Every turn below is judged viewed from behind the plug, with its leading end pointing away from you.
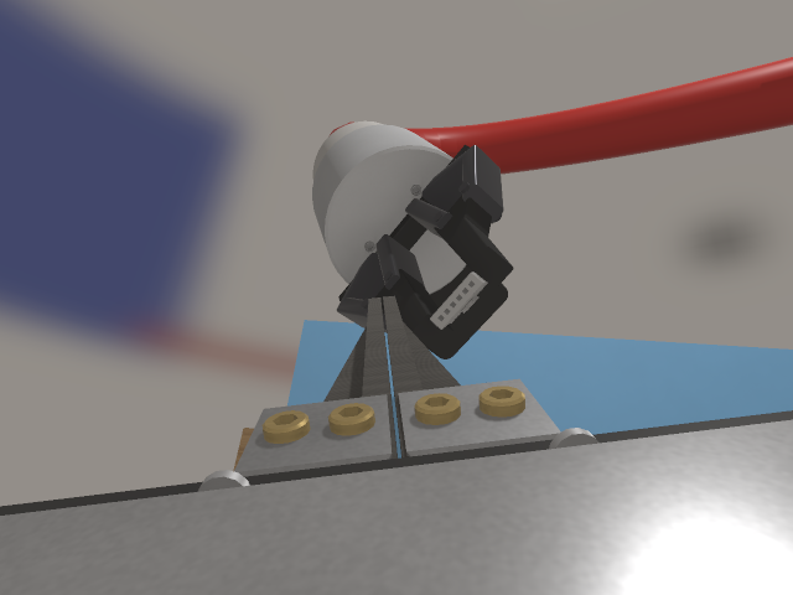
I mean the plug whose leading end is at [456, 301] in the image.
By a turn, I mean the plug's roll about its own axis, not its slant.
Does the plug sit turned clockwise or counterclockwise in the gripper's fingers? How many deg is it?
0°
